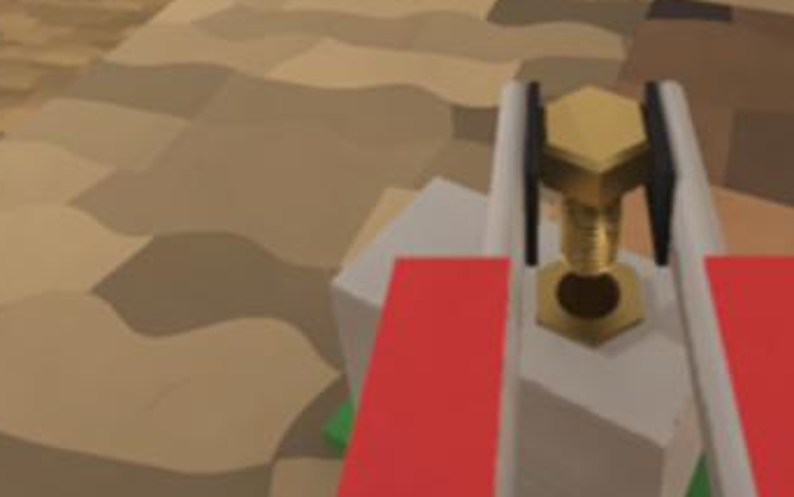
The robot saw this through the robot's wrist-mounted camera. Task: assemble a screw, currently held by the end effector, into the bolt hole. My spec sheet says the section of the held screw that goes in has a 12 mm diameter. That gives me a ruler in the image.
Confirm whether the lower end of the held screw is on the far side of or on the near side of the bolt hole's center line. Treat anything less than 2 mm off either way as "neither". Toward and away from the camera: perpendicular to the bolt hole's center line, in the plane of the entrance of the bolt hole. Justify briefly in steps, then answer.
Lower end at [589, 252], bolt hole at [588, 292]
Gap along the axis ≈ 7.3 mm
Pushed straight in, it lands at [588, 278]
Its miss has a component of 13.8 px to the far side
Scale that way ≈ 3.95 px/mm
Offset = 13.8 / 3.95 = 3.5 mm
So: Far side
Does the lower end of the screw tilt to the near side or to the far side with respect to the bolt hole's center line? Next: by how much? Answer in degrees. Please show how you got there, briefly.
If it were straight, the screw would be seen about 44° from end-on
It's seen about 38° from end-on
Its rear end leans 44 - 38 = 6° to the near side, so its lower end points to the far side
So: 6 degrees to the far side
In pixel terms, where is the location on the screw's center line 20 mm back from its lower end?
[592, 182]
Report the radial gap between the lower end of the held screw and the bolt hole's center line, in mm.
3.5
